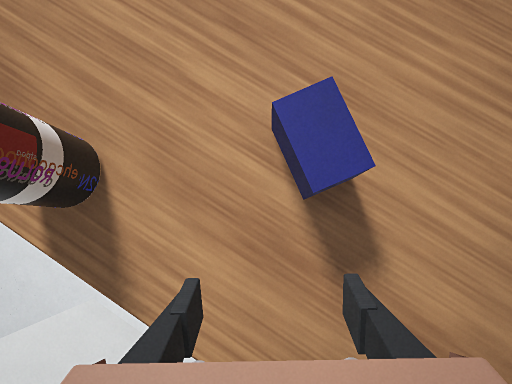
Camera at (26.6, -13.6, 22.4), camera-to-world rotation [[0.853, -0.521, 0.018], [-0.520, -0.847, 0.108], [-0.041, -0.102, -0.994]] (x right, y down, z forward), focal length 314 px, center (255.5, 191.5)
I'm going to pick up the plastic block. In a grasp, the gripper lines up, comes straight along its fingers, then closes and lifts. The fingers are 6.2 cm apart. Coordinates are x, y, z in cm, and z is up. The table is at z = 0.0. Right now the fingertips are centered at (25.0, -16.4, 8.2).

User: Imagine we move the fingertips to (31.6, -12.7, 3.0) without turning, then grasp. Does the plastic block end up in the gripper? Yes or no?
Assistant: Yes

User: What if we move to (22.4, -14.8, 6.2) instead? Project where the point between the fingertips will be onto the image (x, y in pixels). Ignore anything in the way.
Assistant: (210, 286)

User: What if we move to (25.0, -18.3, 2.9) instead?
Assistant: (287, 303)
